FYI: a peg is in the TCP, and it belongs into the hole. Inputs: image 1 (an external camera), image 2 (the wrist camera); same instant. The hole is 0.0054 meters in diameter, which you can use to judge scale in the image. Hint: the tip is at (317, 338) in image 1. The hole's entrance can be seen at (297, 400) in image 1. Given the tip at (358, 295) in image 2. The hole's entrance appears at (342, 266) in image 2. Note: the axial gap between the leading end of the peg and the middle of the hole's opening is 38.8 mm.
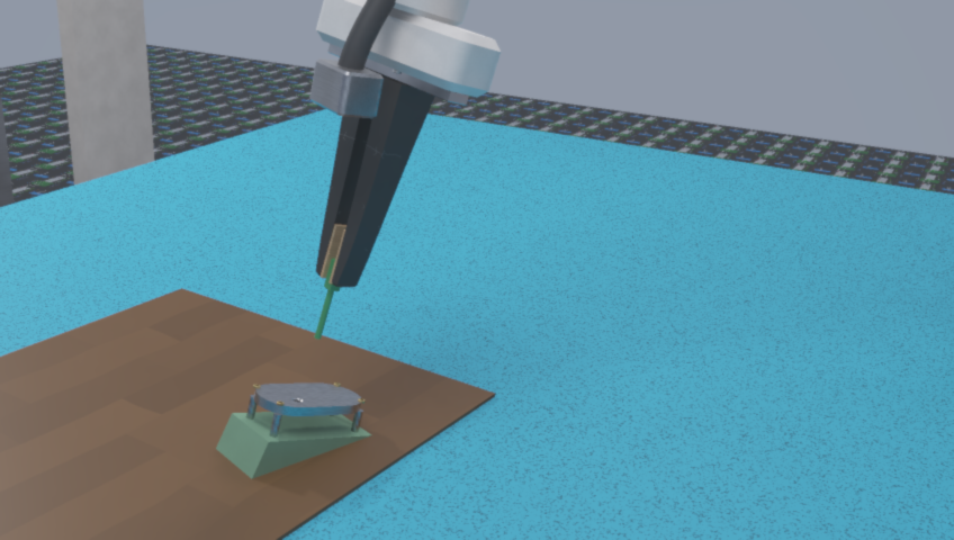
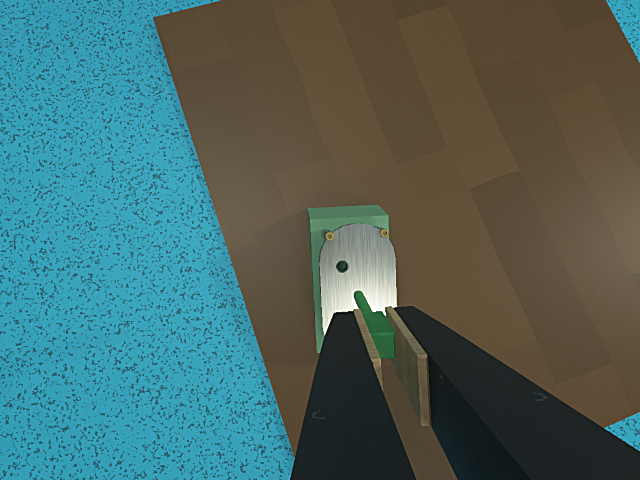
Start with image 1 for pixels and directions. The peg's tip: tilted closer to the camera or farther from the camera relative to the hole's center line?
farther

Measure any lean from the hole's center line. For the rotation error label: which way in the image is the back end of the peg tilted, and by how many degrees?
Right, 3°

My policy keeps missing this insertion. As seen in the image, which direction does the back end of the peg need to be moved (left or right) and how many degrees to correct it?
Left, 3 degrees

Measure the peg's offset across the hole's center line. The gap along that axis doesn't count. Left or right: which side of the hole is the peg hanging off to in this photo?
right

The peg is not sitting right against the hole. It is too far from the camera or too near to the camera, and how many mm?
Too far from the camera, by 3 mm.

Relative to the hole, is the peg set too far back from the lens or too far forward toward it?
Too far back from the lens, 3 mm.
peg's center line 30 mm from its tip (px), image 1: (330, 291)
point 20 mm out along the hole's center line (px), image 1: (304, 368)
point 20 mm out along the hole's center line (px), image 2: (349, 274)
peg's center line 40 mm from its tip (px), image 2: (375, 333)
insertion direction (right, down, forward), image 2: [-0.08, -0.10, 0.99]
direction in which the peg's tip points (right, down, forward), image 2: [-0.01, -0.11, 0.99]
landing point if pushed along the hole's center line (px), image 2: (343, 275)
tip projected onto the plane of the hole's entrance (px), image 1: (303, 399)

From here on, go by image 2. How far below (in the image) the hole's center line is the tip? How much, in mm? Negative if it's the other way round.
5

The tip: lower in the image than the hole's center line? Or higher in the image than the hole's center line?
lower

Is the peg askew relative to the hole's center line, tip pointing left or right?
right

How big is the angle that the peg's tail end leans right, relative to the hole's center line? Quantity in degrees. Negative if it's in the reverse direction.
-4
